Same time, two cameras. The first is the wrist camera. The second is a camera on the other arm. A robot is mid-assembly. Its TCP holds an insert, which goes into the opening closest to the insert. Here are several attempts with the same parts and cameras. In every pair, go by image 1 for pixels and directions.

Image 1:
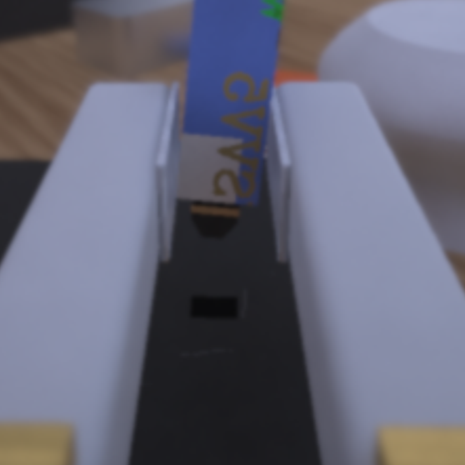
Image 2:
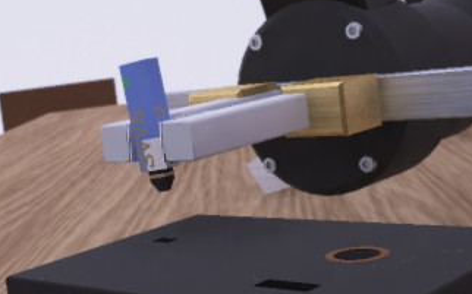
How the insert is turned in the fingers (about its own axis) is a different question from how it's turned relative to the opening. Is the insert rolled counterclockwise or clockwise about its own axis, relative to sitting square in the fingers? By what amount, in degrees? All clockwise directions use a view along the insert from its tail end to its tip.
0°
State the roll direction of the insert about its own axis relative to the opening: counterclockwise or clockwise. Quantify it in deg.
2° counterclockwise
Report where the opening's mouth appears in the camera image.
[214, 307]

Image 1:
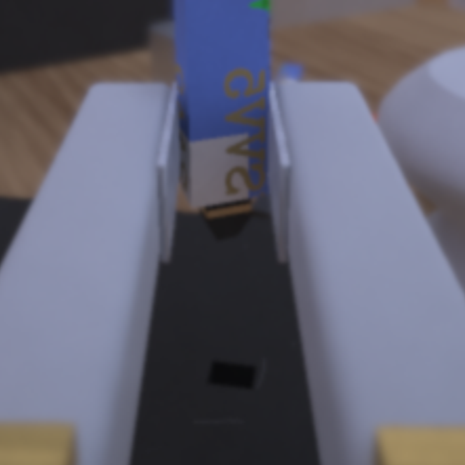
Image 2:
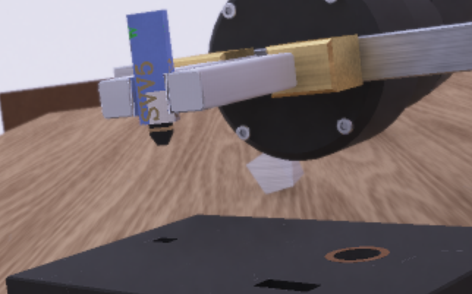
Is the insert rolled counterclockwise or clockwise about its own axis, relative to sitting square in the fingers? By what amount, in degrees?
18° counterclockwise
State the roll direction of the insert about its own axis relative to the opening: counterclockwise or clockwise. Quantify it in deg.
28° counterclockwise
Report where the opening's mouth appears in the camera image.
[231, 374]

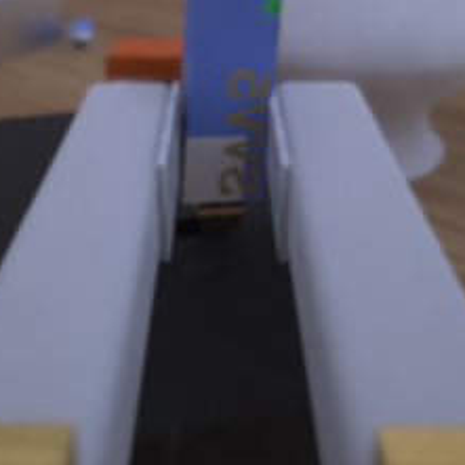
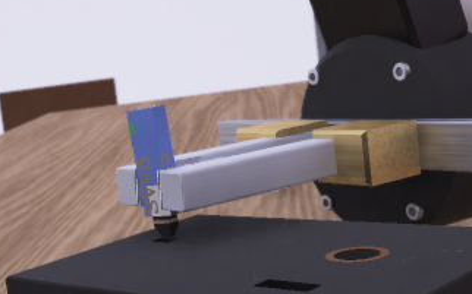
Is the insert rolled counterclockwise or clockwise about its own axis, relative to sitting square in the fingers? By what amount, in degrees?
13° counterclockwise
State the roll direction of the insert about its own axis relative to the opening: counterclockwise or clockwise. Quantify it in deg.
0°
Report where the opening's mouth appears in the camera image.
[199, 225]

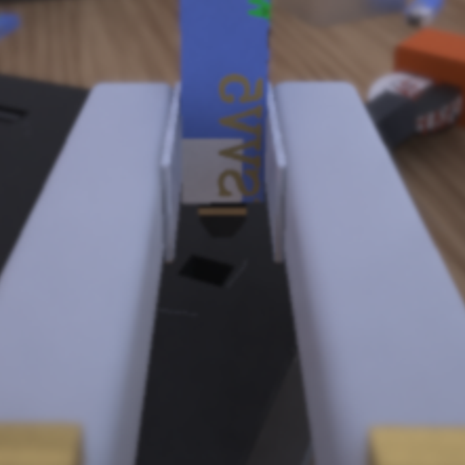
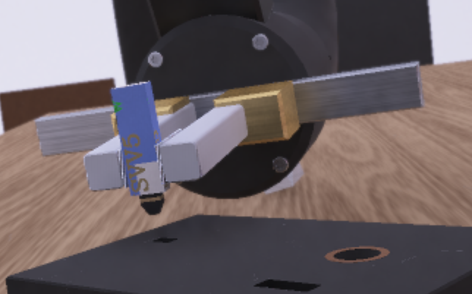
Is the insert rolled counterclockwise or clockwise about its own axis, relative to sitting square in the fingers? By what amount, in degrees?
2° counterclockwise
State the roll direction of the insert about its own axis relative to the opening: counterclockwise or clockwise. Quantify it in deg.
26° counterclockwise
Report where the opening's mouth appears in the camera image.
[206, 270]
